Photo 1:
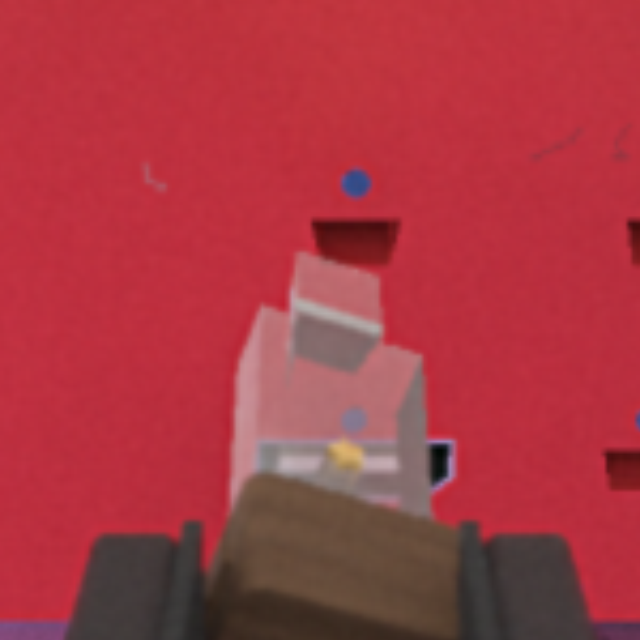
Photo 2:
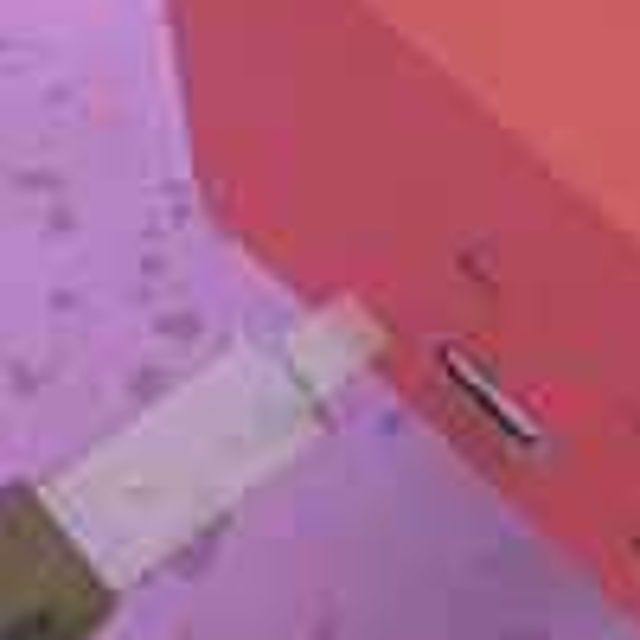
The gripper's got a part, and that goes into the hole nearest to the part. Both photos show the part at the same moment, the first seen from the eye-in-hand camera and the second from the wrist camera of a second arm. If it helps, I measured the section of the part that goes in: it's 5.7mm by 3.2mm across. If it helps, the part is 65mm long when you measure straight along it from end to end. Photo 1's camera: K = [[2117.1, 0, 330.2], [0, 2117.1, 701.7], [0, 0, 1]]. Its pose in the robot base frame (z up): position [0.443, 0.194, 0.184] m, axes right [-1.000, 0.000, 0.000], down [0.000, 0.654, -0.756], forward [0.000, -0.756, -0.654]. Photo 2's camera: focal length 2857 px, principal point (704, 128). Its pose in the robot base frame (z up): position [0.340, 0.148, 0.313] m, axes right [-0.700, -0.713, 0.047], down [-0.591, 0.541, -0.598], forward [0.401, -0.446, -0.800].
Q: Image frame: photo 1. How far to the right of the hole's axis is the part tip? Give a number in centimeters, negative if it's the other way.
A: -0.17
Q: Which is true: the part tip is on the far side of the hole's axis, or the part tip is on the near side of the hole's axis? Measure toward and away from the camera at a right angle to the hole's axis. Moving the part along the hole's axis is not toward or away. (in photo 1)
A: Near side
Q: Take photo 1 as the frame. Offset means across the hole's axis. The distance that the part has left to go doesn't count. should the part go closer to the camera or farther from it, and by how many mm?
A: farther from the camera, 3.0 mm
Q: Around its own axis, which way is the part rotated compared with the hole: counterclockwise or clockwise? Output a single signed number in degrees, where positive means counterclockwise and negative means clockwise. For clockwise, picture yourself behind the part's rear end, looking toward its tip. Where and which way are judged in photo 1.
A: -20
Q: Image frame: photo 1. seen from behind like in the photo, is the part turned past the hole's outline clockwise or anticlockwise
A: clockwise
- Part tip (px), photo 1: (330, 283)
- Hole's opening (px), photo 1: (355, 243)
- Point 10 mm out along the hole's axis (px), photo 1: (356, 316)
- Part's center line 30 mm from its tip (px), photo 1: (330, 560)
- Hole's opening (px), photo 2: (481, 280)
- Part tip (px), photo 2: (368, 321)
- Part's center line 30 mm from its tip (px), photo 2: (71, 543)
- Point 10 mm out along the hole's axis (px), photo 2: (391, 348)
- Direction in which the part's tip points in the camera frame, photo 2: [0.71, -0.54, 0.45]
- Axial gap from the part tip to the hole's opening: 1.08 cm
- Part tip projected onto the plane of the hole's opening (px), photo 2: (467, 247)
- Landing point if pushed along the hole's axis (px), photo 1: (330, 203)
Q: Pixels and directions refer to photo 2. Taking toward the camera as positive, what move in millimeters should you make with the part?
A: -1.9 mm
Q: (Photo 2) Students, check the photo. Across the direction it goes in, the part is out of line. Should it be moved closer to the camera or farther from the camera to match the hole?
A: Farther
